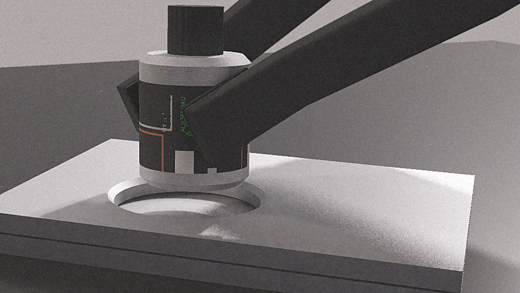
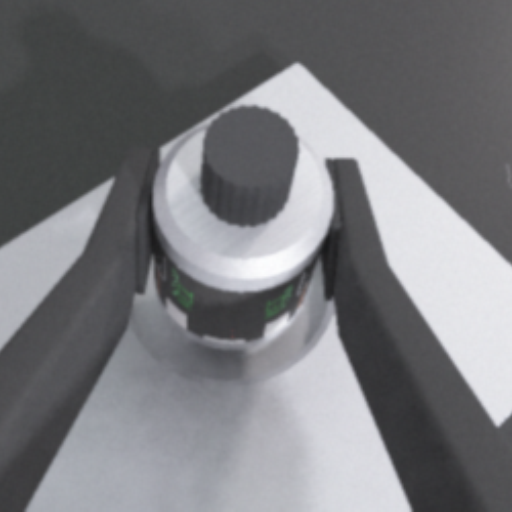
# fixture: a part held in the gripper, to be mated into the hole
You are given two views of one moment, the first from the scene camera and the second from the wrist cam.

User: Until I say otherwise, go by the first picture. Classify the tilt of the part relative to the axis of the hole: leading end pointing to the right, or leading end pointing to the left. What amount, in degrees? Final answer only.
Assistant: Right, 1 degree
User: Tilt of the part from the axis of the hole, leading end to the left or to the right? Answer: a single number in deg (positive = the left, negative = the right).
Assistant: -1
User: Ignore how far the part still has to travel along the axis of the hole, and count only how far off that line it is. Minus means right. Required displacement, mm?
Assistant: 1.6 mm
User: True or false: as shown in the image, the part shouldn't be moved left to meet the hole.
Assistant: False
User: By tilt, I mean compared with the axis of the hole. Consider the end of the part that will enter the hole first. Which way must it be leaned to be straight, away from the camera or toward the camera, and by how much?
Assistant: Away from the camera, 3°
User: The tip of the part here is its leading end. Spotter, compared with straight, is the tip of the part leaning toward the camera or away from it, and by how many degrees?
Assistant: Toward the camera, 3°
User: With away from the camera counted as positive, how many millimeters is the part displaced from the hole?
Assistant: 0.9 mm
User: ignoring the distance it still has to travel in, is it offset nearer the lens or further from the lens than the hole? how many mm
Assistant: further from the lens, 0.9 mm
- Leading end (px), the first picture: (194, 181)
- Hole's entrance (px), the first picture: (187, 194)
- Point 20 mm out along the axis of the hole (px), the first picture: (189, 119)
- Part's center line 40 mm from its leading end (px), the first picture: (195, 26)
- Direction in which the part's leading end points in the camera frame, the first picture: [-0.02, 0.98, 0.17]
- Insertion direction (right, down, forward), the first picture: [-0.04, 0.97, 0.23]
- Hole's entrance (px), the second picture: (231, 274)
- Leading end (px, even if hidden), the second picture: (231, 276)
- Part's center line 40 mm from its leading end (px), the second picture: (249, 163)
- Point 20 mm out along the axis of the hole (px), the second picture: (233, 223)
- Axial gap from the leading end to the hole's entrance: 3.4 mm
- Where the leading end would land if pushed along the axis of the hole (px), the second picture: (231, 283)
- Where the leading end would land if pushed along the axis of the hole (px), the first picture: (194, 193)
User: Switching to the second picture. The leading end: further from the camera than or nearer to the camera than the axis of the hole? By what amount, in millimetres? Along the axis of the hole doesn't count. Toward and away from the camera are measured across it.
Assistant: Nearer, 1.9 mm
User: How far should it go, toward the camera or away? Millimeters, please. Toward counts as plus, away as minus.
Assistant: -1.9 mm
